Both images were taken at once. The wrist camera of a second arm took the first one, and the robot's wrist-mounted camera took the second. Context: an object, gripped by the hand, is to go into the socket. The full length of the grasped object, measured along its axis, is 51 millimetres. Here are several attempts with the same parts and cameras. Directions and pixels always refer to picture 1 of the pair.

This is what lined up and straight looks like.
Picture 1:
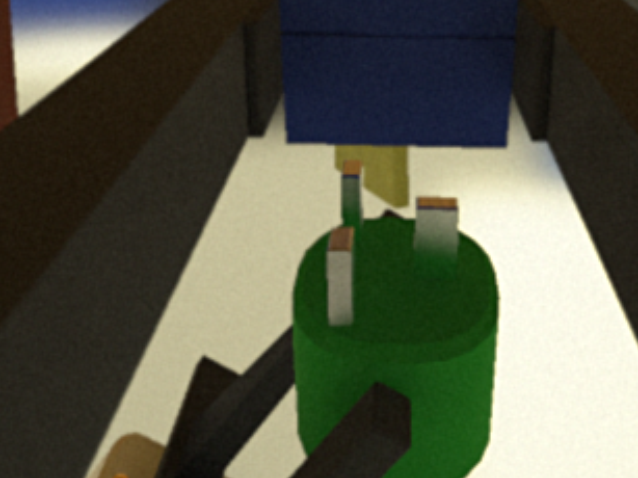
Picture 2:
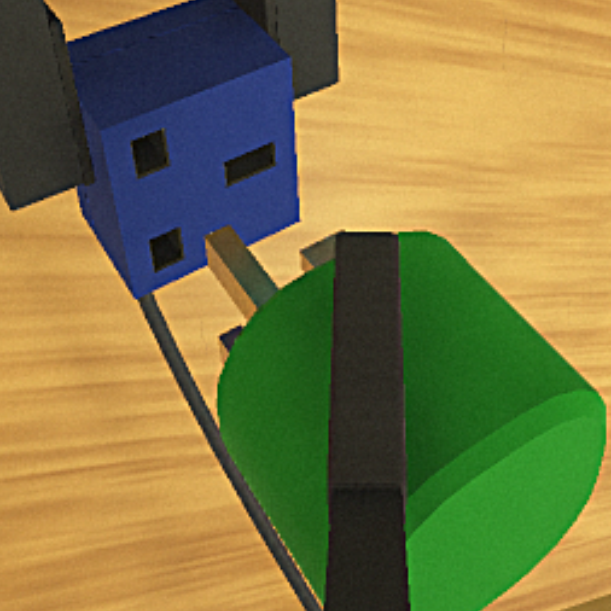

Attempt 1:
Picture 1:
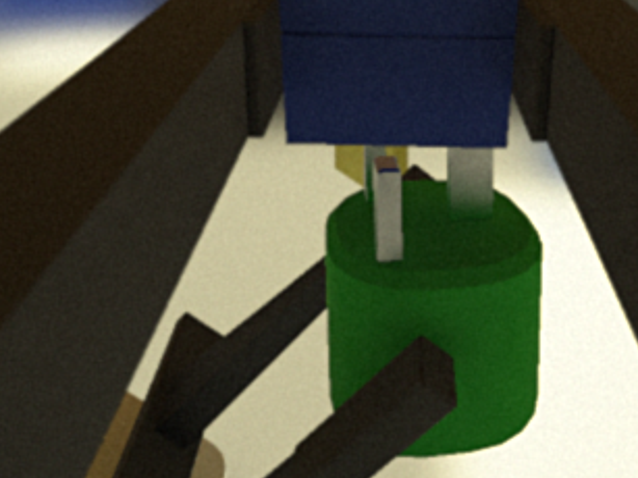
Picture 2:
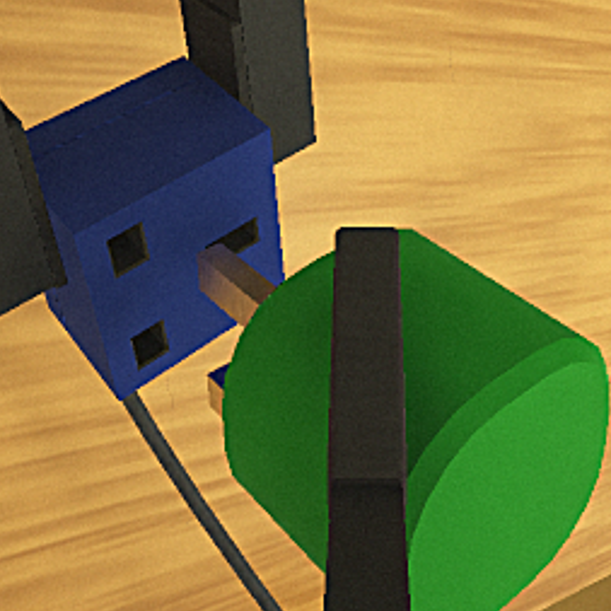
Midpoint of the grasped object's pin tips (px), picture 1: (430, 135)
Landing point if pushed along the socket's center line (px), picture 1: (432, 84)
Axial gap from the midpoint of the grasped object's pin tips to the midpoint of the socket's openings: 10.4 mm

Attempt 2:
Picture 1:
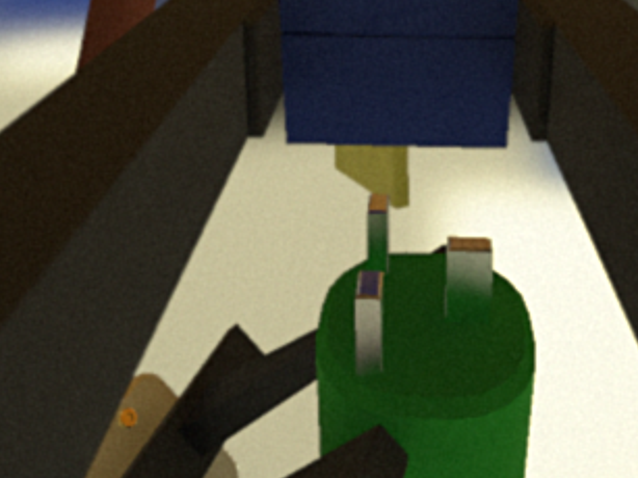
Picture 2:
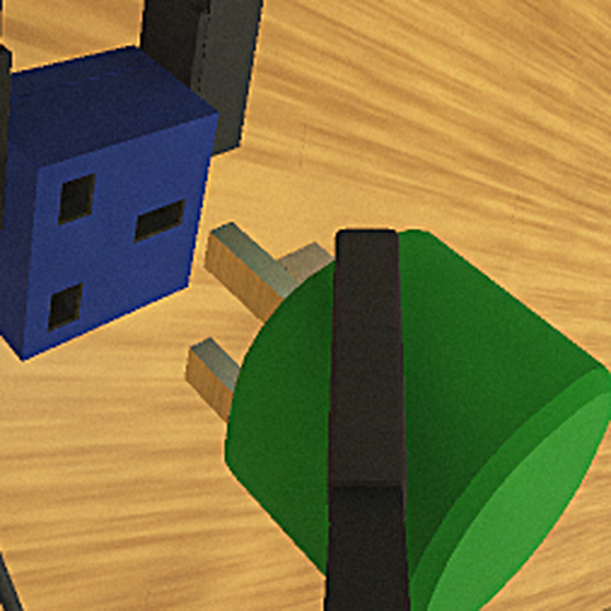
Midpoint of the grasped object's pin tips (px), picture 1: (427, 240)
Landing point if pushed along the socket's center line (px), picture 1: (431, 112)
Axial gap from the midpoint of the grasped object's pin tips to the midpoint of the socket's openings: 25.4 mm
